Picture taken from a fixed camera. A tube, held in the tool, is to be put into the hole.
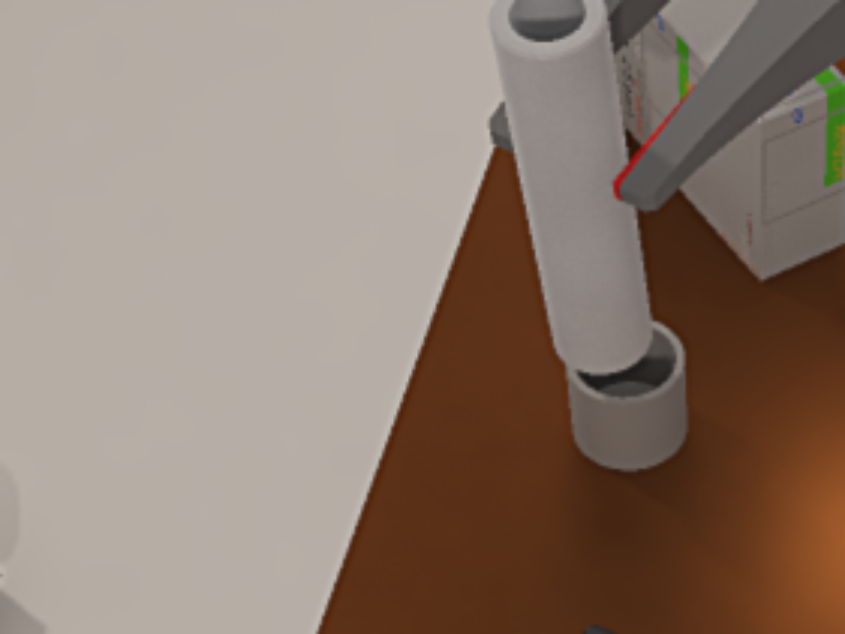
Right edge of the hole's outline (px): (676, 355)
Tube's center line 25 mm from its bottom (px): (588, 249)
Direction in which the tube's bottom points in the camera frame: [0.01, 0.52, 0.85]
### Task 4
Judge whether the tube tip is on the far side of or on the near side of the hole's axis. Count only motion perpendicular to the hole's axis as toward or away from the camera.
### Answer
Near side
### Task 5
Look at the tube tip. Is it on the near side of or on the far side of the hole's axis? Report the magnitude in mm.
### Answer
4.5 mm to the near side
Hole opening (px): (625, 359)
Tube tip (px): (602, 334)
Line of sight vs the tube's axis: 39°
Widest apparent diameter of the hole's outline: 102 px
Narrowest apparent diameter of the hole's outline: 75 px
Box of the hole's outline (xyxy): [574, 322, 676, 397]
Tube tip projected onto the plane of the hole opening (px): (606, 377)
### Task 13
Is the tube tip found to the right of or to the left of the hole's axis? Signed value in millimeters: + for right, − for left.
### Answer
-4.0
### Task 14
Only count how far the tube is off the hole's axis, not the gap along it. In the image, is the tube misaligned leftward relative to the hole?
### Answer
Yes
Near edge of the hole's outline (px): (628, 397)
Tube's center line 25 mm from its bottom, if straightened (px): (595, 240)
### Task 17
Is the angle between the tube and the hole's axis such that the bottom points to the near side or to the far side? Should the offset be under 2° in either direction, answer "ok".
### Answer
Far side
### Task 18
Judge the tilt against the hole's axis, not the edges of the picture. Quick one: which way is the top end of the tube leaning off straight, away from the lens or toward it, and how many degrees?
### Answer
Toward the lens, 4°
